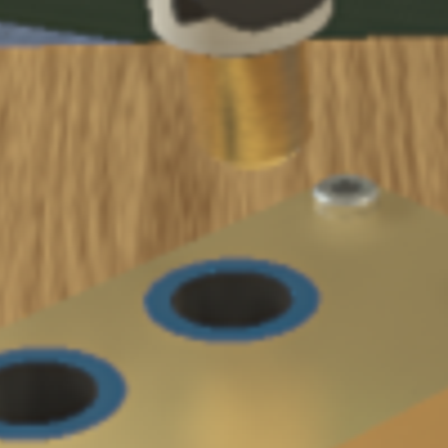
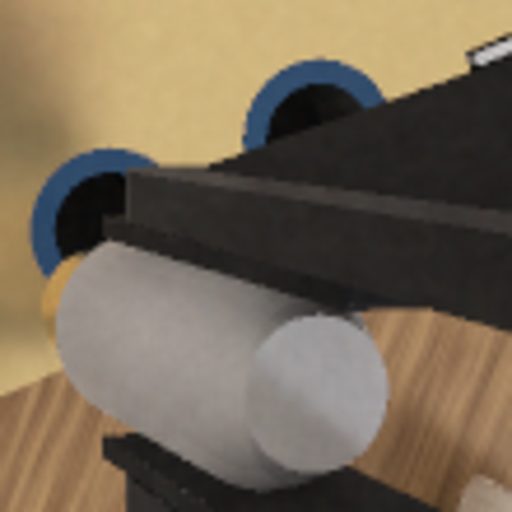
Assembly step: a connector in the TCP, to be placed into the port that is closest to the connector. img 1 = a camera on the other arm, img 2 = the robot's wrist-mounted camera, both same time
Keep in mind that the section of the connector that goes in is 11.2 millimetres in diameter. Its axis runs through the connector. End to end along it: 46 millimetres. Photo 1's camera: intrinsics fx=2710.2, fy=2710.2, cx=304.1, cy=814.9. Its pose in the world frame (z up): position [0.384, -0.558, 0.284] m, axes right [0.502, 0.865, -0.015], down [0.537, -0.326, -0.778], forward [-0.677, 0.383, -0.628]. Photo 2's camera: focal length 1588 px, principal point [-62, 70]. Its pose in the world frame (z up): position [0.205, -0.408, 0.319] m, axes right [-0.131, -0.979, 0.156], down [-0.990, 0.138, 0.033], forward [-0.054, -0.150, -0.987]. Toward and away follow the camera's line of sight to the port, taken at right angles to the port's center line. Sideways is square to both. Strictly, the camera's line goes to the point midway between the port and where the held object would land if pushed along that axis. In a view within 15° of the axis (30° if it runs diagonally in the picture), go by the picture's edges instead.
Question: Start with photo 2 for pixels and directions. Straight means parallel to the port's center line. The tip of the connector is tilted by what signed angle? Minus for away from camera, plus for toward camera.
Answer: +2.8°

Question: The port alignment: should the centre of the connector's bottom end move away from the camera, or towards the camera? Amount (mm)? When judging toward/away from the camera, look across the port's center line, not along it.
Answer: Away, 1 mm

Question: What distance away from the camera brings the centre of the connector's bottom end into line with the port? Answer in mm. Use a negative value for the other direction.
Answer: 1

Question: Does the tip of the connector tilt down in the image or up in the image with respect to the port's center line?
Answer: Down

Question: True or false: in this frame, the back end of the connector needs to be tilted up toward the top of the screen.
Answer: False

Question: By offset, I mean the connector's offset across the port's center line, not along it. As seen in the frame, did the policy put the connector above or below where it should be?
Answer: Below
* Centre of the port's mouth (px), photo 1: [231, 299]
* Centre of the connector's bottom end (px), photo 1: [255, 148]
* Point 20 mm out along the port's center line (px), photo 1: [225, 103]
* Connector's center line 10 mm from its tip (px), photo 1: [246, 52]
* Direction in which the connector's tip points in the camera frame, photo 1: [0.08, 0.73, 0.68]
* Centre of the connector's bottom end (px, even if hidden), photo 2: [91, 305]
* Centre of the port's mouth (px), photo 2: [109, 228]
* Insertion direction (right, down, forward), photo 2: [-0.16, -0.03, 0.99]
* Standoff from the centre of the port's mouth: 12 mm
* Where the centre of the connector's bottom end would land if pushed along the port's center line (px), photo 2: [62, 284]
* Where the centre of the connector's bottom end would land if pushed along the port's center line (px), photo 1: [259, 264]

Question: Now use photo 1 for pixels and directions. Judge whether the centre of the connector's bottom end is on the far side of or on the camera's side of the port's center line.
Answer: Far side

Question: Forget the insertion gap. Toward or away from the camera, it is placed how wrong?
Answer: Too far away from the camera

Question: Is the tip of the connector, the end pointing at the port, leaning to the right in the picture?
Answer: Yes

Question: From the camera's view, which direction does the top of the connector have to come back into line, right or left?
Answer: Right
